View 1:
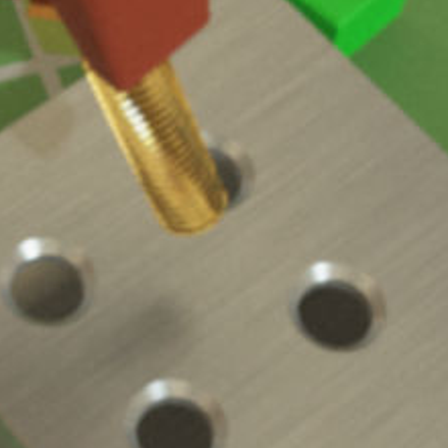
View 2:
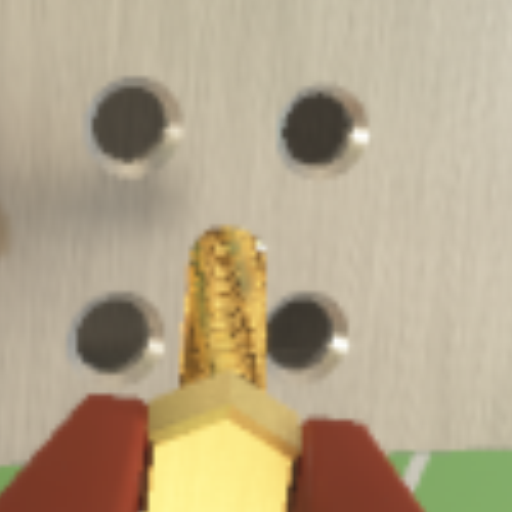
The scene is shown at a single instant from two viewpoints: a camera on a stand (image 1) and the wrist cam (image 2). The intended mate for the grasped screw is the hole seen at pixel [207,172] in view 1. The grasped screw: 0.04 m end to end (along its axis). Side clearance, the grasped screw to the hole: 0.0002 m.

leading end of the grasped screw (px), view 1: [191, 207]
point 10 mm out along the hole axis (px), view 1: [218, 125]
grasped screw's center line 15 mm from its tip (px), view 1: [154, 124]
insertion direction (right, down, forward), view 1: [-0.02, 0.58, 0.82]
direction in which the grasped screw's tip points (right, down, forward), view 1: [0.32, 0.62, 0.71]
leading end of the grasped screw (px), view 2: [227, 259]
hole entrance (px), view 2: [133, 127]
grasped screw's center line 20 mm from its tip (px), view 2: [223, 358]
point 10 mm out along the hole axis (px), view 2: [157, 145]
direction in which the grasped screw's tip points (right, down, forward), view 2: [0.00, -0.31, 0.95]
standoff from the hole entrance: 13.5 mm
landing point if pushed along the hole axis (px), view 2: [190, 226]
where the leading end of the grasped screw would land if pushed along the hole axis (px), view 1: [178, 267]
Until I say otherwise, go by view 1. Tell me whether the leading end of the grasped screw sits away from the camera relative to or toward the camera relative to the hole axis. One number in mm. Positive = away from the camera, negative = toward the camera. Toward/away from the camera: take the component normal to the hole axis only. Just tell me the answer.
-13.1
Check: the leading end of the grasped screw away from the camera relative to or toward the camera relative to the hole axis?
toward
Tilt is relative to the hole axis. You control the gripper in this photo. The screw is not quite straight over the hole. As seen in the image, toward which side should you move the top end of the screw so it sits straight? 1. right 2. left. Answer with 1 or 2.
1
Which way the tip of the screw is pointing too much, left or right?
It points too much to the right.
